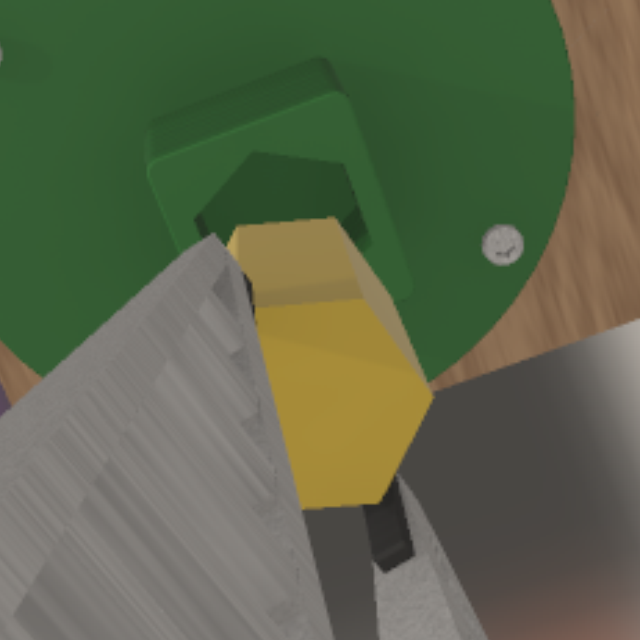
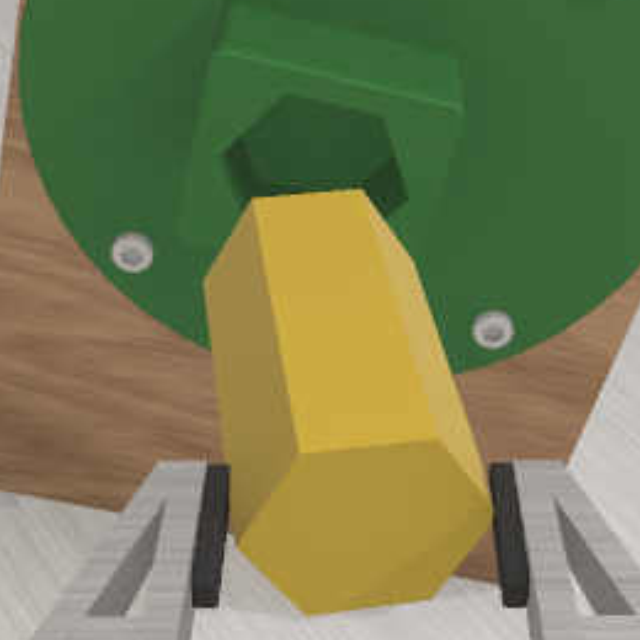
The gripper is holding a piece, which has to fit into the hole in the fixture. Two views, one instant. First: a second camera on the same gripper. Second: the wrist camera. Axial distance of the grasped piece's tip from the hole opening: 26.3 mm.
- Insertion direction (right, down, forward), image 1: [-0.03, -0.35, 0.94]
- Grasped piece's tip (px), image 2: (309, 270)
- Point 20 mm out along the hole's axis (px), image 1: (298, 282)
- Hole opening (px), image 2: (314, 178)
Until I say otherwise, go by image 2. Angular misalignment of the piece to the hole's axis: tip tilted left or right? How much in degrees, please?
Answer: 10.1° left
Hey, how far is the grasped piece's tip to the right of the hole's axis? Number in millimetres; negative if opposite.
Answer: +0.2
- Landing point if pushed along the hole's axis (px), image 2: (316, 169)
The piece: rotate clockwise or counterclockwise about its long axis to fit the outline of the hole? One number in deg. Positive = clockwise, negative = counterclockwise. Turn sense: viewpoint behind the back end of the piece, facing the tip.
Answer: +14.5
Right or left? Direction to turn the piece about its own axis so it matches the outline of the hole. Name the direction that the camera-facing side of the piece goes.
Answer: Right
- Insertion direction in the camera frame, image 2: [0.01, -0.55, 0.83]
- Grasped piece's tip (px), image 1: (292, 304)
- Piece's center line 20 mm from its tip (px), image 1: (299, 344)
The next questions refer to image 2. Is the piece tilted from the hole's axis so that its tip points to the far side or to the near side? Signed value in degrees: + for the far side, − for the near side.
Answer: -1.4
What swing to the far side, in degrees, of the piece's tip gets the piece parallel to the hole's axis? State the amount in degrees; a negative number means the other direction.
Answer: +1.4
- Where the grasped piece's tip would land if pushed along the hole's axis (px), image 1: (274, 235)
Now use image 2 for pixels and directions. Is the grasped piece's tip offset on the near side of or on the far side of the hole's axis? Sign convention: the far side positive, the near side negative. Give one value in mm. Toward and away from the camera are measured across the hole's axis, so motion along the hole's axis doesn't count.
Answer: -1.5
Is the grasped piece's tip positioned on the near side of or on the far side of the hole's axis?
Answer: Near side
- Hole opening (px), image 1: (283, 231)
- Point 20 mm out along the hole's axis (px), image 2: (308, 253)
